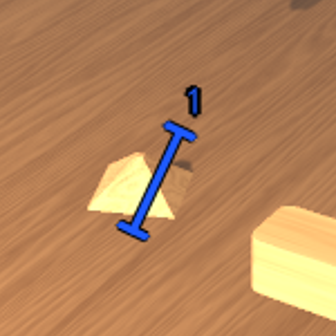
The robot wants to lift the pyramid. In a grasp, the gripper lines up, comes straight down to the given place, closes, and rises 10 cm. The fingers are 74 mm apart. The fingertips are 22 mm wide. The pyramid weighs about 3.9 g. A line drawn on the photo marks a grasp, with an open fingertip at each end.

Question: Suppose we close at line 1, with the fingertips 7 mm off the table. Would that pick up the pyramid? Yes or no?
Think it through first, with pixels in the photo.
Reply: Open fingertips: (133, 230) and (180, 131)
Way in: clear.
The fingers overlap it by 8 mm from their tips.
They meet a corner or a slope.
That's too steep for friction to hold.
Answer: No
